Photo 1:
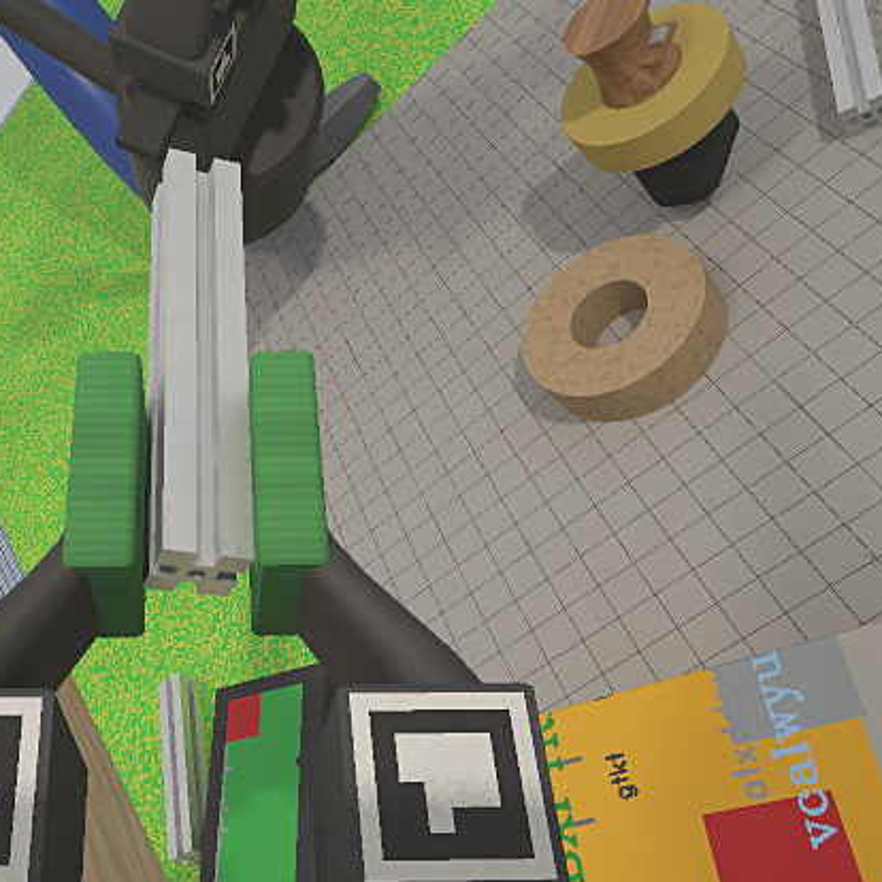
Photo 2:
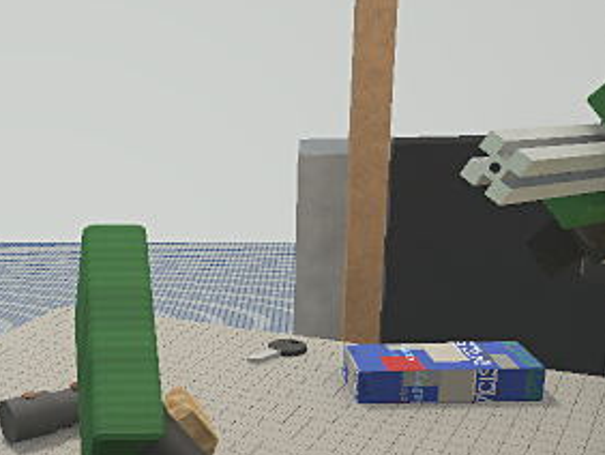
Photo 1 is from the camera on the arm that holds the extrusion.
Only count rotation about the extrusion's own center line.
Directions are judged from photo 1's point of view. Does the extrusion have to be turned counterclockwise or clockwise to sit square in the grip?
Counterclockwise

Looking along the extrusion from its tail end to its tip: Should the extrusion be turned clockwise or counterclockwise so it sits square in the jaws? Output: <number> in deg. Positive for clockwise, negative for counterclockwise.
-16

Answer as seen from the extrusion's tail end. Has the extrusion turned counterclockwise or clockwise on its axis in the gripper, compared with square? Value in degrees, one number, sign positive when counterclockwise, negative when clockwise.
-16

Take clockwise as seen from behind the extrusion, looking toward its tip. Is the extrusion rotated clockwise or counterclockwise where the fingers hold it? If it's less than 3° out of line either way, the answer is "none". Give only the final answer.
Clockwise
